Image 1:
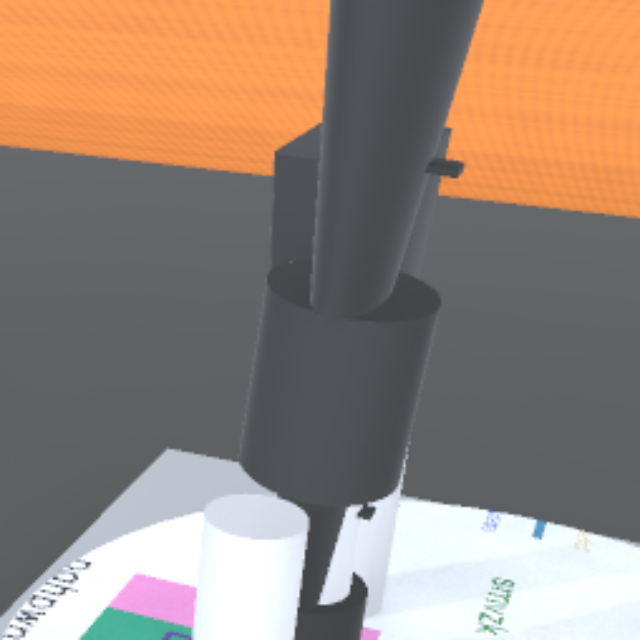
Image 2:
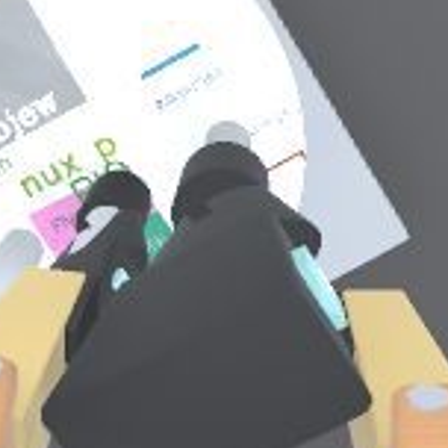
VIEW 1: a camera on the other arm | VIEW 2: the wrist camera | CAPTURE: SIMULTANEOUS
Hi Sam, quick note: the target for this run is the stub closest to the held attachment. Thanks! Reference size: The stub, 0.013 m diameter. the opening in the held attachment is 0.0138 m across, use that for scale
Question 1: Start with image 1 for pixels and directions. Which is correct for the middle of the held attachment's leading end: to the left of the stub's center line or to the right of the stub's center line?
right
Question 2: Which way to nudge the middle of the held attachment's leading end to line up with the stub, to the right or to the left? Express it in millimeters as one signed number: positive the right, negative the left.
-6.6
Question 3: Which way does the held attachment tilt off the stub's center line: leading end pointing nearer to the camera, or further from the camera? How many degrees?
3 degrees further
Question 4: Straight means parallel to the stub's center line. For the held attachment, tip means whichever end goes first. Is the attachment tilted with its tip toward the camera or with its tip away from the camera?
It's tilted 3° with its tip away from the camera.
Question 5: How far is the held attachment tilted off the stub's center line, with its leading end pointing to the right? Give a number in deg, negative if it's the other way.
-3
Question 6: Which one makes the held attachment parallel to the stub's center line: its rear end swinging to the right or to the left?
left
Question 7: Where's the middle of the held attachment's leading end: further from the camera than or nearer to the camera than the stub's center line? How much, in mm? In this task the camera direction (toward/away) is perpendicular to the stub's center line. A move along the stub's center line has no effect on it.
7.7 mm nearer
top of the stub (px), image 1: (256, 516)
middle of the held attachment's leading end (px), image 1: (318, 468)
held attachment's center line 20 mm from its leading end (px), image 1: (350, 303)
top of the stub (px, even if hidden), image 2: (221, 207)
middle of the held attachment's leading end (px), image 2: (224, 183)
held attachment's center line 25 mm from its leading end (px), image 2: (221, 221)
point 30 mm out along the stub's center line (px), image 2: (216, 266)
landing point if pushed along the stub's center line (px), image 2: (226, 166)
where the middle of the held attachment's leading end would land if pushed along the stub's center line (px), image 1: (307, 550)
